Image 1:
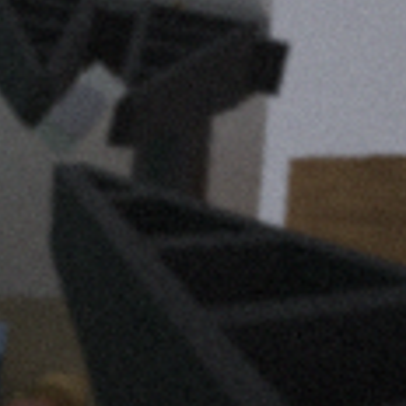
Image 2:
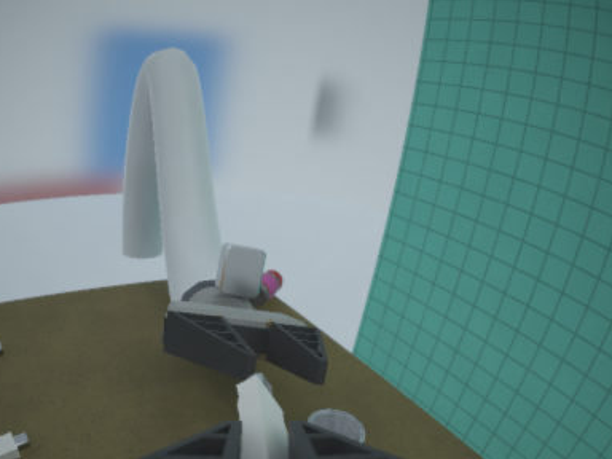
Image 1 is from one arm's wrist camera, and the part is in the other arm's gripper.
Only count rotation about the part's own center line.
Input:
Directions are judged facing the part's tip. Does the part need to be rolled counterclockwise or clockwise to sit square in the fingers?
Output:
counterclockwise

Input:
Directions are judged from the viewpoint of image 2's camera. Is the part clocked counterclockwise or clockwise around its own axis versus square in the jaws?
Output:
counterclockwise

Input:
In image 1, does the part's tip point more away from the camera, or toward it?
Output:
toward

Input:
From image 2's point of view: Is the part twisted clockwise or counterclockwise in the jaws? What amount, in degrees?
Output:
counterclockwise, 31°

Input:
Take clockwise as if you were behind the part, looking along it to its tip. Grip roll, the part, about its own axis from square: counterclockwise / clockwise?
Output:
counterclockwise
